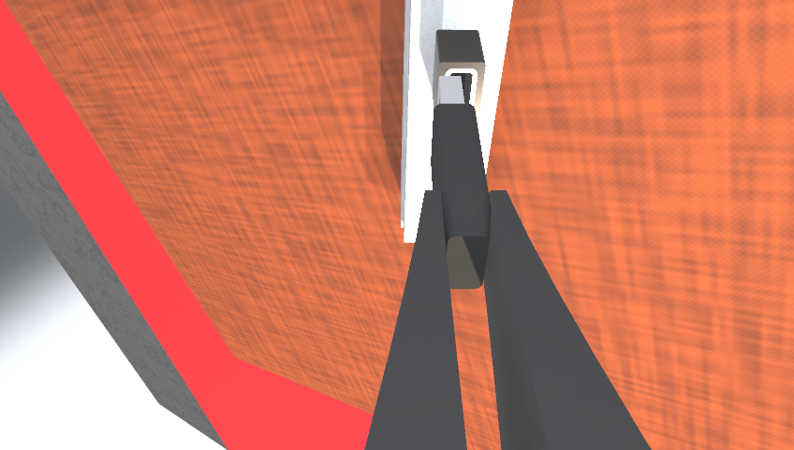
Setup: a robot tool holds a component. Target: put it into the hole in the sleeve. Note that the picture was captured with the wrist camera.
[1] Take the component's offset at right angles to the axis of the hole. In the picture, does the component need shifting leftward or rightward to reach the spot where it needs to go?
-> It needs shifting rightward.
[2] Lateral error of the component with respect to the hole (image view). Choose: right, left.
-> Left
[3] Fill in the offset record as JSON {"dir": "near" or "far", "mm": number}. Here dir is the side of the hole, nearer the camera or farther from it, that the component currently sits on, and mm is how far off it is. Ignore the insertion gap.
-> {"dir": "near", "mm": 9}
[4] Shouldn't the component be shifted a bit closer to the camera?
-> No
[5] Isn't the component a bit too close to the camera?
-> Yes
